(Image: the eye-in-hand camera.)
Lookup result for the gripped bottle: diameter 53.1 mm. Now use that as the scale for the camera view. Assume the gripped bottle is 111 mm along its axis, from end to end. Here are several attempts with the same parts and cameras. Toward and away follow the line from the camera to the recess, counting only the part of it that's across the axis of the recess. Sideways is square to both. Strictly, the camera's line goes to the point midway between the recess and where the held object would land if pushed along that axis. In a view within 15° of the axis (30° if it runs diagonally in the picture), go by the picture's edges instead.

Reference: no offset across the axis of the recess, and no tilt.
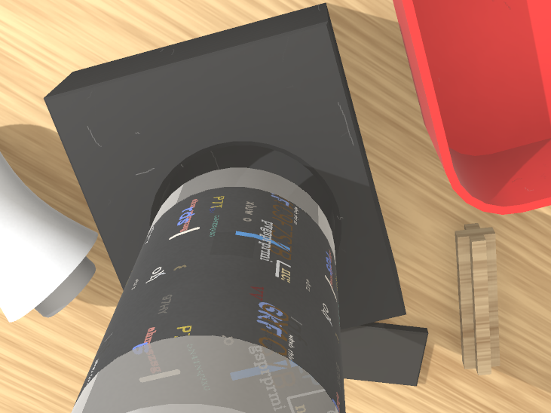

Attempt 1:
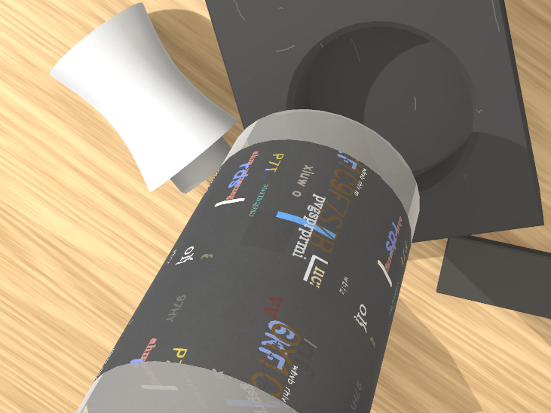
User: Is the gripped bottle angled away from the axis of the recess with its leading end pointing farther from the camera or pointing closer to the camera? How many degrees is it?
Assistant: 16.8° closer

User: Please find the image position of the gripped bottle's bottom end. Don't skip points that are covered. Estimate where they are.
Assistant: (323, 186)

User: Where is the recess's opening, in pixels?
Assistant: (380, 117)

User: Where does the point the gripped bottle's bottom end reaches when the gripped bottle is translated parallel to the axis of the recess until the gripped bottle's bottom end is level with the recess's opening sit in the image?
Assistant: (343, 148)

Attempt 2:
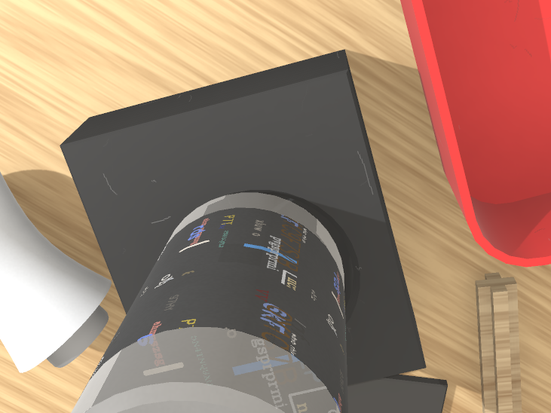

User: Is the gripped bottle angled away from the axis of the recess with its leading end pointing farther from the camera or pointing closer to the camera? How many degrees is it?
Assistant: 3.4° farther

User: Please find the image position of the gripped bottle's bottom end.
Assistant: (252, 276)

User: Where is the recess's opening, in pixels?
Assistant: (262, 280)

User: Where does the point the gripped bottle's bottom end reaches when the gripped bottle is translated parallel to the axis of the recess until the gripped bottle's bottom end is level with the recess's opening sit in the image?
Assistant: (253, 271)

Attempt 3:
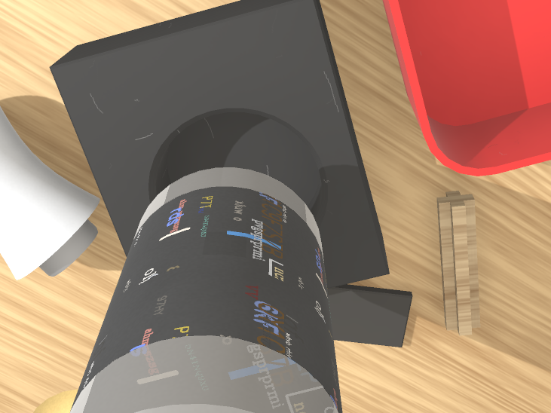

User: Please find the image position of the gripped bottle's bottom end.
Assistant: (229, 249)

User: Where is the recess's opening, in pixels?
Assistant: (238, 193)

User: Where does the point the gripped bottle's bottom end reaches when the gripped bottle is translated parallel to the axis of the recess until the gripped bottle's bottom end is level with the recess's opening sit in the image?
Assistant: (238, 204)

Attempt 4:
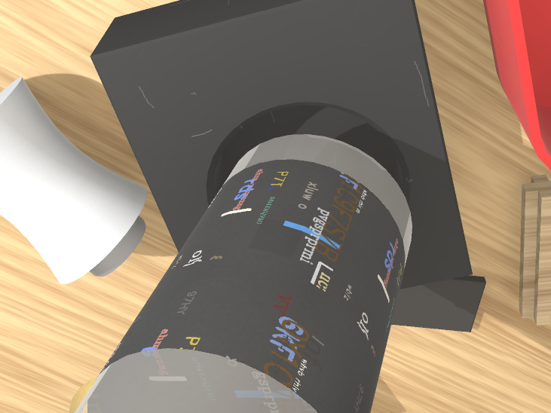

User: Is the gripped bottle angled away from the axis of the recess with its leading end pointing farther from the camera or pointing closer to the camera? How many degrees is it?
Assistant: 0.6° closer

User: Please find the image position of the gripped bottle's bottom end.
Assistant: (317, 214)

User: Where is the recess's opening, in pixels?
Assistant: (308, 193)

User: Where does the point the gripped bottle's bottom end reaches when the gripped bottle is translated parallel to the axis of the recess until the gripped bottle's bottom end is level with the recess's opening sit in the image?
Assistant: (317, 199)

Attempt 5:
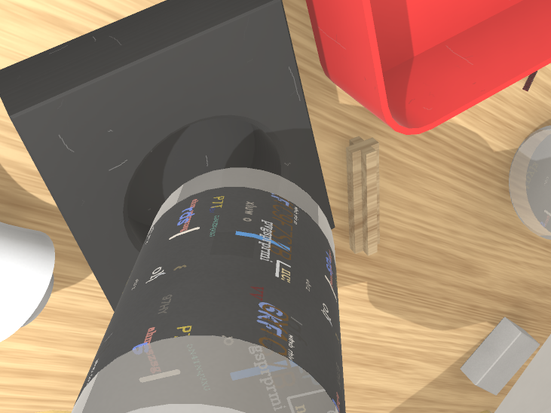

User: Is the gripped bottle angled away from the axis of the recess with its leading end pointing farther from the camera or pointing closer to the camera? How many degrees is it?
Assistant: 24.3° farther

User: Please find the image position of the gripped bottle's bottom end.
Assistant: (242, 249)

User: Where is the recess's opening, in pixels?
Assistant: (210, 195)

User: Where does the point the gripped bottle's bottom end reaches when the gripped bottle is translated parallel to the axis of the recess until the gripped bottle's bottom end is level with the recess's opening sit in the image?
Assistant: (197, 190)

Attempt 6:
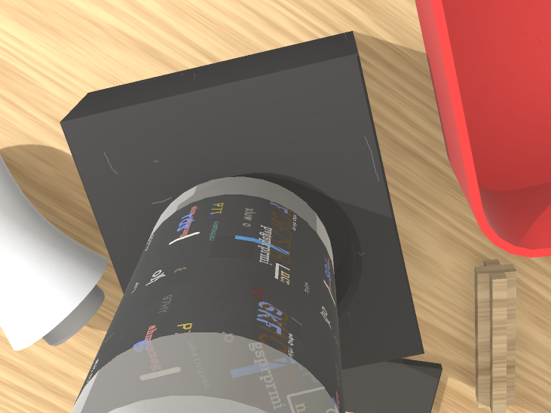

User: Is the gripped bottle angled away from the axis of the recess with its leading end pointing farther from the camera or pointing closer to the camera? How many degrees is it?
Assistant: 2.1° farther

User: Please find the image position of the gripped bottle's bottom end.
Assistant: (241, 259)

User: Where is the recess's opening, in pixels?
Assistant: (263, 264)

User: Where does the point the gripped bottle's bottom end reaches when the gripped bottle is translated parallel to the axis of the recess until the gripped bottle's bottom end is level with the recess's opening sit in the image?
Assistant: (241, 256)

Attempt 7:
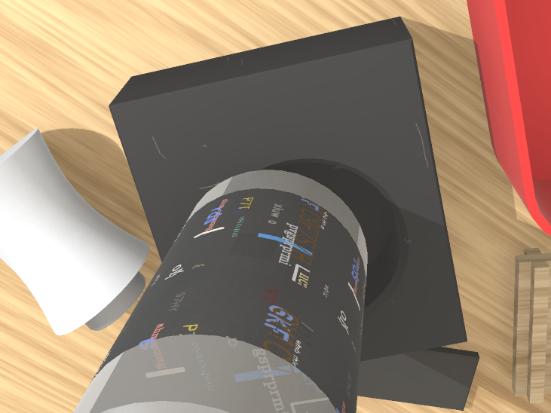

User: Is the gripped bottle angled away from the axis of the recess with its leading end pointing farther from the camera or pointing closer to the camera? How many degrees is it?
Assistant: 0.7° farther

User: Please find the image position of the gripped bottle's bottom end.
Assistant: (275, 252)

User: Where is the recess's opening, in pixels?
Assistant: (309, 250)

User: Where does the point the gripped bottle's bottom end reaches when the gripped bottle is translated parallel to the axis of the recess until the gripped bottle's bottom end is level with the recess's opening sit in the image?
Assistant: (275, 247)
